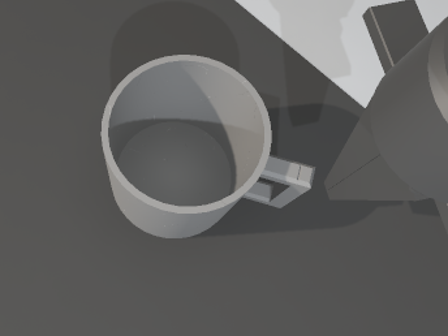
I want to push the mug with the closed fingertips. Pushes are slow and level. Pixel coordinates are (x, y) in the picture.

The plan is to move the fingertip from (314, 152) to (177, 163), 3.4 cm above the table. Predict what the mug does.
It slides along with almost no turn.
